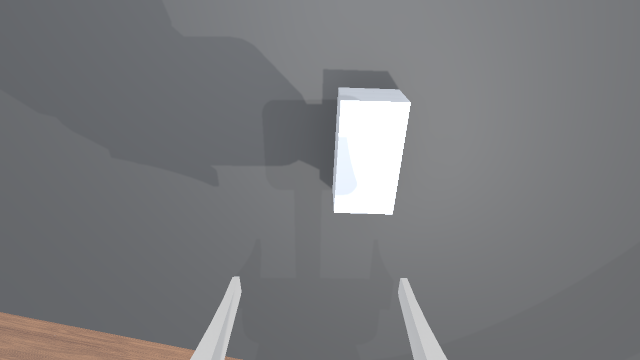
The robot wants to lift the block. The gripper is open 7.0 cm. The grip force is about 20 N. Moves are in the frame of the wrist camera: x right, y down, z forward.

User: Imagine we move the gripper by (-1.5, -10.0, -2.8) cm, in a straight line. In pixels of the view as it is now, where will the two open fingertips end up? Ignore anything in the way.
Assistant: (179, 27) and (375, 28)

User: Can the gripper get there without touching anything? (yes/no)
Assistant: yes

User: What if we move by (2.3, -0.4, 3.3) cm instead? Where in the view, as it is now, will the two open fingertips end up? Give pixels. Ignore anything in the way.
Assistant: (297, 258) and (426, 258)

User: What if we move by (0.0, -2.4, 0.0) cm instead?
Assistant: (240, 230) and (399, 231)
